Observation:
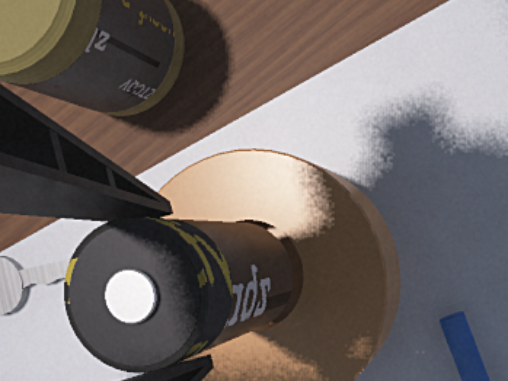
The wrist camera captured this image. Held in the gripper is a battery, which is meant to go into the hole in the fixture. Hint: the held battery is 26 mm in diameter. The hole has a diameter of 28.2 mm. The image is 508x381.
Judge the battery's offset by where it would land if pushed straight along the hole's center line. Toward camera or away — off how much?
1 mm toward the camera.
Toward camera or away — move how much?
1 mm away from the camera.
